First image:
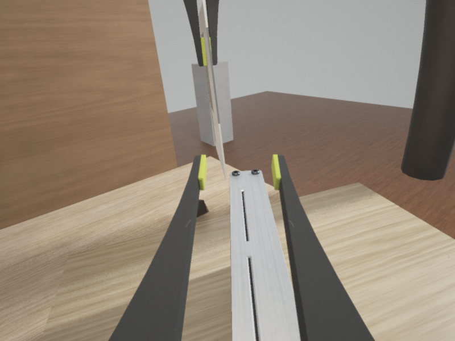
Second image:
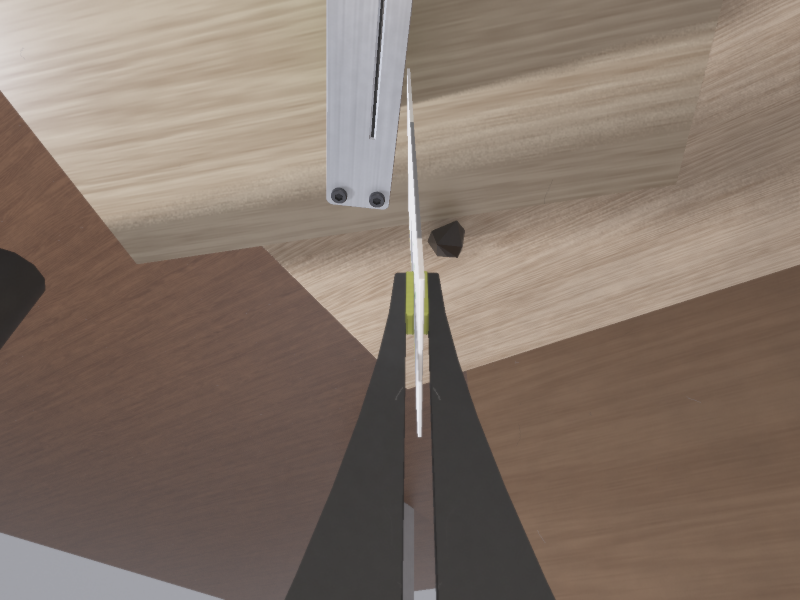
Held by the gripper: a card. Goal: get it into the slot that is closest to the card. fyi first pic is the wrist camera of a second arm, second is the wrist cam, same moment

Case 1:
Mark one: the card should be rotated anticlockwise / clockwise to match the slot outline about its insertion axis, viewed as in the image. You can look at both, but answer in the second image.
clockwise
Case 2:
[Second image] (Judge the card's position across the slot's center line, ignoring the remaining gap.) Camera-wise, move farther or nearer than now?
Nearer
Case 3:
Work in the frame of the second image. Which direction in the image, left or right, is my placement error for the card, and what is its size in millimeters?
Right, 12.5 mm
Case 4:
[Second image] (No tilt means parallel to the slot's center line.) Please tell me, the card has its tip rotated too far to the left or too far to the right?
Too far to the left.
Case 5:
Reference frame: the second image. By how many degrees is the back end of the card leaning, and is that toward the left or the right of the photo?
1.9°, toward the right.
